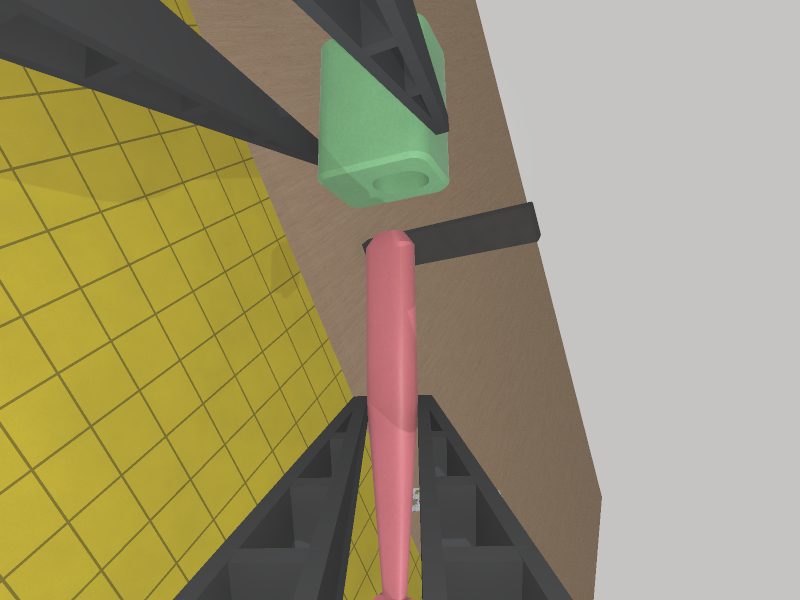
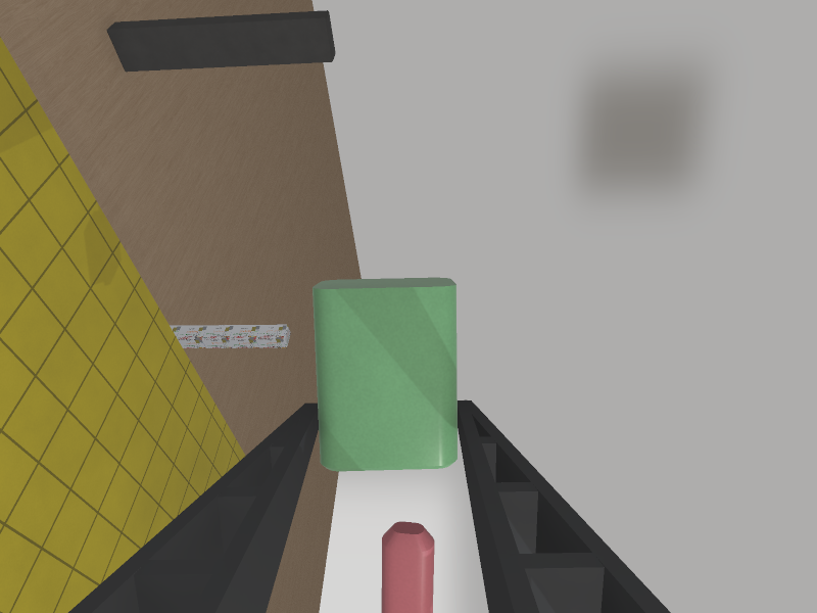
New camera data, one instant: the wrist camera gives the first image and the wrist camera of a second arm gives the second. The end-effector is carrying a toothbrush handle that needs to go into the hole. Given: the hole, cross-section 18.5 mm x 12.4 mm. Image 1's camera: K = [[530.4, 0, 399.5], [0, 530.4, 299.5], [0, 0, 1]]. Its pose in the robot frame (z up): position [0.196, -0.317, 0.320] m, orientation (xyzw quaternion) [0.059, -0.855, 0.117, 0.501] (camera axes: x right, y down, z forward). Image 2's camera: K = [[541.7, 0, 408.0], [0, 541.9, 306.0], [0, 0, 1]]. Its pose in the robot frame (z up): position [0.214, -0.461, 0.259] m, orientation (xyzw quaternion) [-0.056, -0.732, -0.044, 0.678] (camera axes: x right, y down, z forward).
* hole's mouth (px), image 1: (400, 182)
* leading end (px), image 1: (389, 233)
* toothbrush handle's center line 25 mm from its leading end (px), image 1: (391, 317)
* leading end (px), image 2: (408, 527)
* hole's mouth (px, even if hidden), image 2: (408, 450)
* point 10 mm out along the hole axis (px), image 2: (408, 482)
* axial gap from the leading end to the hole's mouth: 20.0 mm
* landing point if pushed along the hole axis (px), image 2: (406, 461)
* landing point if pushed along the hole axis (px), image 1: (389, 172)
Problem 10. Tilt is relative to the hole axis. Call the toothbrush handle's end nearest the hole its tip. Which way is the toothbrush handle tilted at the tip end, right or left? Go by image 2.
Right
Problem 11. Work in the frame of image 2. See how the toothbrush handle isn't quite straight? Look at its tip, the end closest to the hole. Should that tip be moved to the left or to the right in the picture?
Left
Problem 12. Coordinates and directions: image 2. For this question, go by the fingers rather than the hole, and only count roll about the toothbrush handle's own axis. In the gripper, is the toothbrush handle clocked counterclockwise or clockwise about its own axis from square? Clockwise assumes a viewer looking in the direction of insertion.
counterclockwise
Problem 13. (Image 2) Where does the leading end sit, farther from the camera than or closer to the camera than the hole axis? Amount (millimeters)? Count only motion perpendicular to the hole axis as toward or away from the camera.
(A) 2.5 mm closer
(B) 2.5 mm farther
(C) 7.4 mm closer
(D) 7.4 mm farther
C
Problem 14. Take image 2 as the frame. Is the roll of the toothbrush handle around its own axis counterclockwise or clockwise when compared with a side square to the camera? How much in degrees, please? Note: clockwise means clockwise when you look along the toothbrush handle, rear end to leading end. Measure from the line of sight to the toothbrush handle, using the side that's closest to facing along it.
7° counterclockwise
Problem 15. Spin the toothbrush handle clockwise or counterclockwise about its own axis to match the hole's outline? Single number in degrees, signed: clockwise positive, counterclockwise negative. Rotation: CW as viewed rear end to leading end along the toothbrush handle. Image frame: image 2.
9
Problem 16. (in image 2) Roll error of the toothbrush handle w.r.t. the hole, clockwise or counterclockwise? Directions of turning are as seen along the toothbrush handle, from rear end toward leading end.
counterclockwise
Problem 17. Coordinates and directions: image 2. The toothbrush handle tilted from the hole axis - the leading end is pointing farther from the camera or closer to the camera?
closer
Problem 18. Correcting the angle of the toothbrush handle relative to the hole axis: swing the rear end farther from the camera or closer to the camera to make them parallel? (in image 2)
closer
